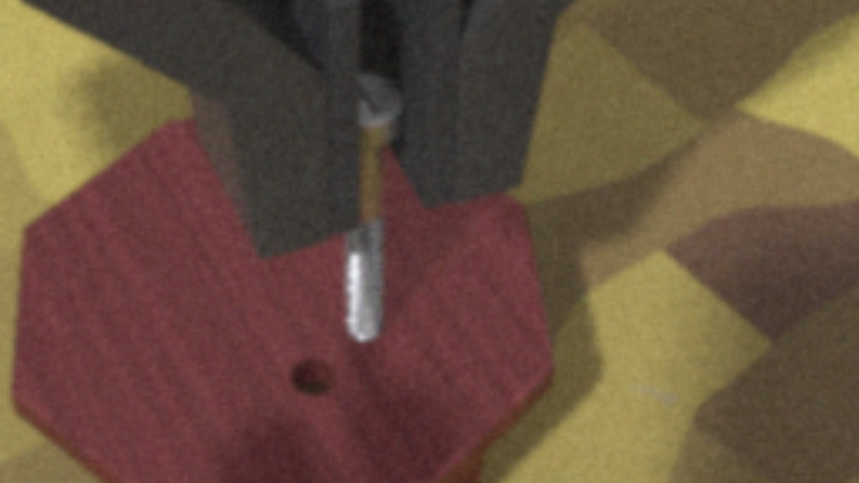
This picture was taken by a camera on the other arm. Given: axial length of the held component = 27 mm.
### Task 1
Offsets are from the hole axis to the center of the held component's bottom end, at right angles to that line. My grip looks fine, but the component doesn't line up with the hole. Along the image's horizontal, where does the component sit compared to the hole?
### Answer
To the right of it.
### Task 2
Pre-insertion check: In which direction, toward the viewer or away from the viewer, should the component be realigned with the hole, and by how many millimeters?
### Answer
Toward the viewer, 4 mm
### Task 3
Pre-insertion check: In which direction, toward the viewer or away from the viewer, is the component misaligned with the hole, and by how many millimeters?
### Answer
Away from the viewer, 4 mm
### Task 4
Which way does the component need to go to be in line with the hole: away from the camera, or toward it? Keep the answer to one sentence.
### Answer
It needs to go toward the camera.
